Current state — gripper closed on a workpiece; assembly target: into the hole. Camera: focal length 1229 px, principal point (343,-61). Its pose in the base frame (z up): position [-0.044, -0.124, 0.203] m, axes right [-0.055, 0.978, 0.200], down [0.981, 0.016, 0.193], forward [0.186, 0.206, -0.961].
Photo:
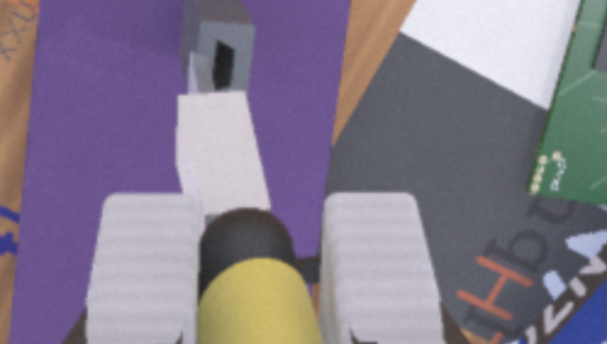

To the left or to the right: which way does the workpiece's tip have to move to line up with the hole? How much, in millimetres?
Right, 3 mm
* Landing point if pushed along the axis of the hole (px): (196,69)
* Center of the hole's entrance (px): (223,67)

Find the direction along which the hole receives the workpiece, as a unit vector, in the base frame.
[0.00, 0.00, -1.00]
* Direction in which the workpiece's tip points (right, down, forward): [-0.23, -0.45, 0.86]
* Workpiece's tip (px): (197,71)
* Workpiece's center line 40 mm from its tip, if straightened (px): (234,199)

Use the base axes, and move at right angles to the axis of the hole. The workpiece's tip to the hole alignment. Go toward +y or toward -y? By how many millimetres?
+y, 3 mm

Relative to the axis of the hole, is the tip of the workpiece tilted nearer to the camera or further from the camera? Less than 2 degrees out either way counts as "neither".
Nearer

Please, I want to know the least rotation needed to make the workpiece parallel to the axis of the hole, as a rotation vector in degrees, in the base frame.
[3, -15, 0]

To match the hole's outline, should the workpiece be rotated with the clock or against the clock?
with

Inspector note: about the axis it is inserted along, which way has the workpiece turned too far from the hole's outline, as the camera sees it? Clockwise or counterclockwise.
counterclockwise
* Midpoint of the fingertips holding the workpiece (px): (259,267)
